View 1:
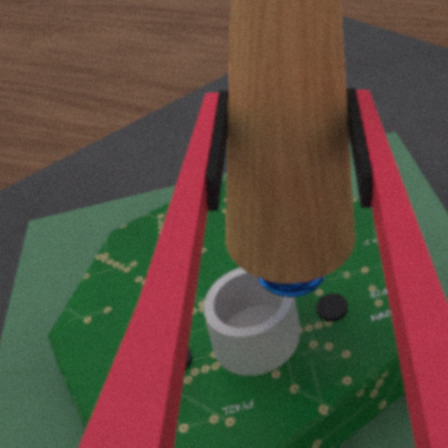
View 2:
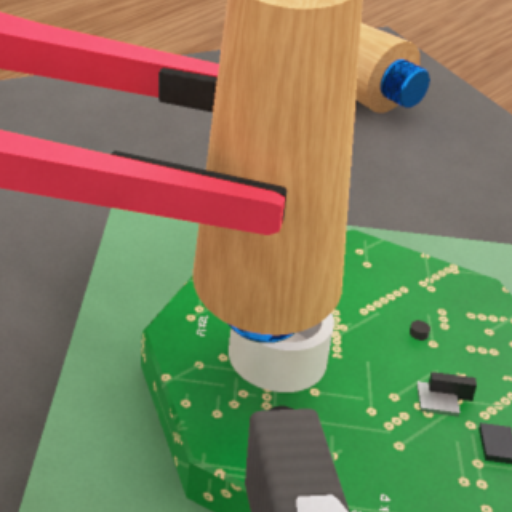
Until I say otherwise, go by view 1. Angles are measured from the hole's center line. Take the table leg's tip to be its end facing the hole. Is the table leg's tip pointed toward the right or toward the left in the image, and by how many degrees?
Toward the left, 7°

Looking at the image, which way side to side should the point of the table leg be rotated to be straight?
Right

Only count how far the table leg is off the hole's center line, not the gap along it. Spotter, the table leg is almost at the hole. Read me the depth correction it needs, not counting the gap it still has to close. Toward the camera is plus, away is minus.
-4.4 mm

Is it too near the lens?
Yes

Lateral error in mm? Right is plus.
10.7 mm

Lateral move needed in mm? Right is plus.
-10.7 mm

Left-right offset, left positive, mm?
-10.7 mm
